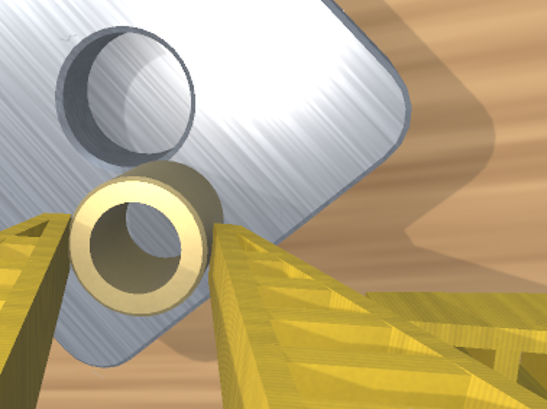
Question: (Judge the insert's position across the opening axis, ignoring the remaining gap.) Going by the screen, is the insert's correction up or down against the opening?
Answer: The correction is up on the screen.

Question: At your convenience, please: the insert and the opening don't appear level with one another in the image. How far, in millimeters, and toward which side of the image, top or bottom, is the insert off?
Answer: Toward the bottom, 23.2 mm

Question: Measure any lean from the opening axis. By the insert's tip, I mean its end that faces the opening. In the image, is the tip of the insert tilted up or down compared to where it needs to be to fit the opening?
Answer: down

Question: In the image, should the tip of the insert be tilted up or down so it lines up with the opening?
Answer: up

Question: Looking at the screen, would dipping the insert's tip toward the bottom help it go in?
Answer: No

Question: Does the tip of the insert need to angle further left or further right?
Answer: Further right

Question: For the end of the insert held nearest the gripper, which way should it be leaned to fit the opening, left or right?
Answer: left

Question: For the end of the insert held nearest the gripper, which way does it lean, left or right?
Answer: right

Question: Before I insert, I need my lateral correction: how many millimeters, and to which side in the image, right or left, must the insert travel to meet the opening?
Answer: 10.3 mm, left

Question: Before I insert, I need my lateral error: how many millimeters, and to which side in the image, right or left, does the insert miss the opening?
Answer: 10.3 mm, right
